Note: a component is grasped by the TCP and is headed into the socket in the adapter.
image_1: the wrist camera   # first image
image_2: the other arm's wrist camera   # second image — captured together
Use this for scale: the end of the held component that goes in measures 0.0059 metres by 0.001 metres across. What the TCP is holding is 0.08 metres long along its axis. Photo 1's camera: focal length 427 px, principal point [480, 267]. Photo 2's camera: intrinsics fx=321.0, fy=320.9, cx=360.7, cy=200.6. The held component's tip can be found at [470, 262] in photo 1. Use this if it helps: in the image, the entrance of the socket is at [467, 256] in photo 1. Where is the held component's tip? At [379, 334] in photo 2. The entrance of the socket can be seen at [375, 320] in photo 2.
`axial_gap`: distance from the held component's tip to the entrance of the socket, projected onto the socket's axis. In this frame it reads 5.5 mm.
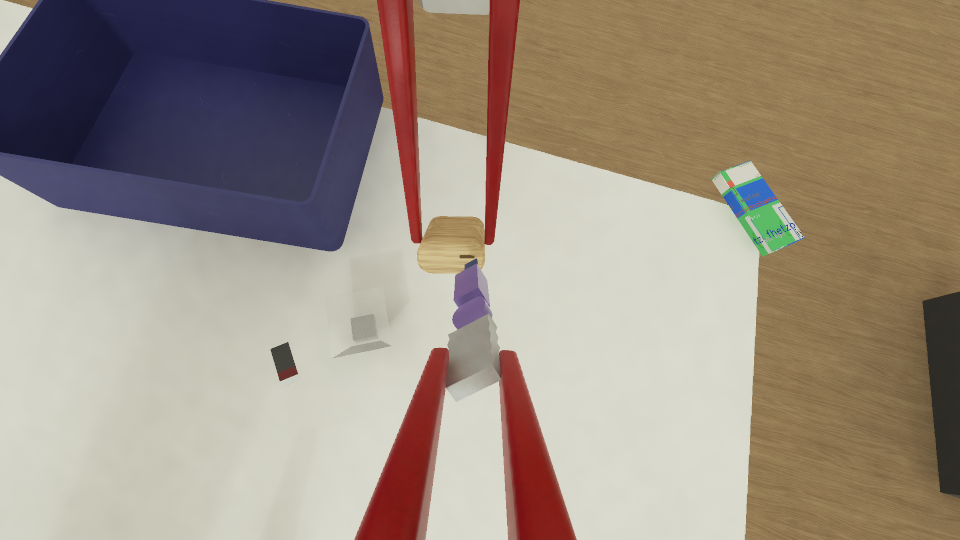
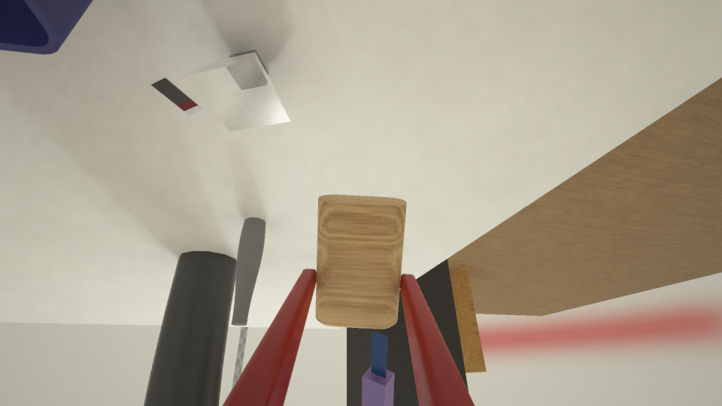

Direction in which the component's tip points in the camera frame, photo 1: [-0.03, -0.36, 0.93]
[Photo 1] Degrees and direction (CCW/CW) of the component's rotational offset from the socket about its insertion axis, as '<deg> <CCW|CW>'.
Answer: 30 CCW
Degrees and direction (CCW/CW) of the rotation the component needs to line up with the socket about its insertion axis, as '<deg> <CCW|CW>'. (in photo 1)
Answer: 30 CW
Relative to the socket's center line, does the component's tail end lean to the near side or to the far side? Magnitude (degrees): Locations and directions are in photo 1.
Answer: Near side, 1°
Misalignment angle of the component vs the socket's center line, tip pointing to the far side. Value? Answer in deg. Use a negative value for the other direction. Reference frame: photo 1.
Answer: 1
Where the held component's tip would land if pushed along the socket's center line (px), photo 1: [471, 257]
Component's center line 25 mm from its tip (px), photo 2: [377, 395]
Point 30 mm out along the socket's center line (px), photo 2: [370, 394]
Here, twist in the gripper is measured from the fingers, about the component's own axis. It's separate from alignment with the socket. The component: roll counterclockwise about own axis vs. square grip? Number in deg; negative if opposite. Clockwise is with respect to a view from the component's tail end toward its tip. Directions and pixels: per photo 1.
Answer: 32
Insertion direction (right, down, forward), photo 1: [0.01, -0.36, 0.93]
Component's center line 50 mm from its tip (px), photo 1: [472, 320]
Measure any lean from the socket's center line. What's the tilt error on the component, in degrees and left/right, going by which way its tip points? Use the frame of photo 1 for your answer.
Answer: 2° left
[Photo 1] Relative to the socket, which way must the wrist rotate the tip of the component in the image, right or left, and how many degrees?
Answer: Right, 2 degrees
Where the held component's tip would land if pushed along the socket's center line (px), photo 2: [380, 320]
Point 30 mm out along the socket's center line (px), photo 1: [464, 285]
